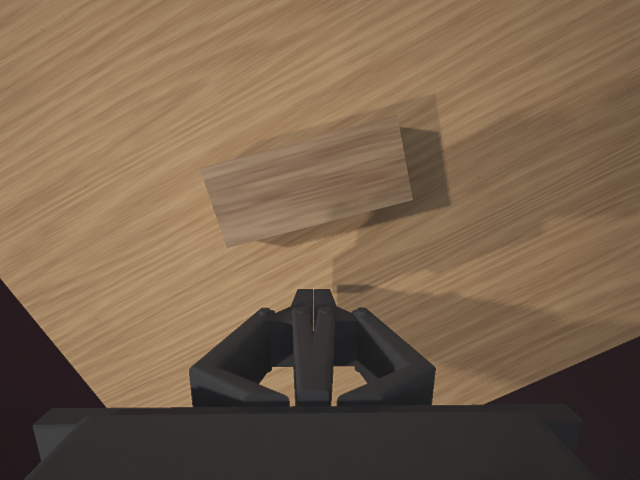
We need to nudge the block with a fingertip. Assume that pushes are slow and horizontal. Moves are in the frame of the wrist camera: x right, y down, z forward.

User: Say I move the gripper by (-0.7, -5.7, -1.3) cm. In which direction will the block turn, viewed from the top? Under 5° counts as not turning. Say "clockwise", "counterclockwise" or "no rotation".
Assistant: clockwise

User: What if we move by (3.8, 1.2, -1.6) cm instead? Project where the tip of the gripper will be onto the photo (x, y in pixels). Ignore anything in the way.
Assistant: (393, 340)

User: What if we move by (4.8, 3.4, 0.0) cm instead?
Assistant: (404, 372)

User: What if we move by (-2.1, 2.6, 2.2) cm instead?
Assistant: (279, 341)

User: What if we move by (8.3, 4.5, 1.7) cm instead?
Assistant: (455, 377)
